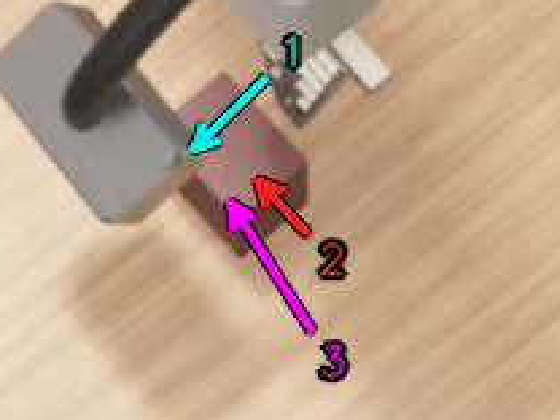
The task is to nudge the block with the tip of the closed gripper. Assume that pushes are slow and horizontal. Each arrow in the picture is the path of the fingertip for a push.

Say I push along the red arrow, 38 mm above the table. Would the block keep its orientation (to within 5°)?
Yes
